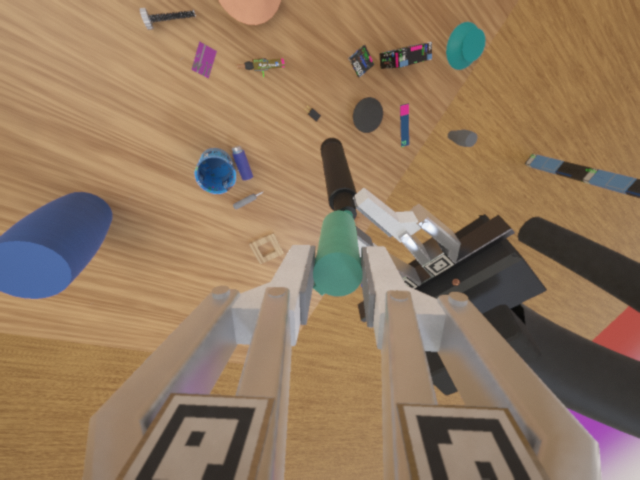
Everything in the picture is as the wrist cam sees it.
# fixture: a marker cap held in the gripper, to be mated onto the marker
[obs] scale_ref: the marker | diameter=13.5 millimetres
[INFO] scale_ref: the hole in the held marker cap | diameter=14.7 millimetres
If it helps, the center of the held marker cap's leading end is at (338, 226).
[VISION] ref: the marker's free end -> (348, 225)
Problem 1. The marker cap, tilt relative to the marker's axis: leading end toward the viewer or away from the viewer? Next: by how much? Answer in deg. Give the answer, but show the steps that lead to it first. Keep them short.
If it were straight, the marker cap would be seen about 38° from end-on
It's seen about 19° from end-on
Its tail end leans 38 - 19 = 19° toward the viewer, so its leading end points away from the viewer
=> Away, 19°
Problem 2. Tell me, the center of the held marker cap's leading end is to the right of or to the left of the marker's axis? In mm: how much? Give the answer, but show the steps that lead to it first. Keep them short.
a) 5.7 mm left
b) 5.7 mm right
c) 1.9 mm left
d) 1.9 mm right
Leading end at (338, 226), marker at (348, 225)
Gap along the axis ≈ 4.0 mm
Pushed straight on, it lands at (337, 222)
Its miss has a component of 10.2 px to the left
Scale that way ≈ 1.79 px/mm
Offset = 10.2 / 1.79 = 5.7 mm
=> a
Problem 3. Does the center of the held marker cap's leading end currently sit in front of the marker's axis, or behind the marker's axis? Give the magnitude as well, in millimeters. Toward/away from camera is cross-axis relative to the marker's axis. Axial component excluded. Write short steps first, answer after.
Leading end at (338, 226), marker at (348, 225)
Gap along the axis ≈ 4.0 mm
Pushed straight on, it lands at (337, 222)
Its miss has a component of 5.3 px toward the viewer
Scale that way ≈ 1.42 px/mm
Offset = 5.3 / 1.42 = 3.7 mm
=> In front, 3.7 mm
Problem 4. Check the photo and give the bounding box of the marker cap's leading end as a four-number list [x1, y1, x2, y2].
[322, 210, 355, 242]
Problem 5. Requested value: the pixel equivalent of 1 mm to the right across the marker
1.8
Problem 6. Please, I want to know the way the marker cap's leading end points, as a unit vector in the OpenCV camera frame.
[0.05, -0.37, 0.93]
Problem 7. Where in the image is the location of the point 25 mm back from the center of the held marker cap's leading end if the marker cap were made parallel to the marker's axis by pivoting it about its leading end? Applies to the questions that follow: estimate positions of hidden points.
(344, 258)
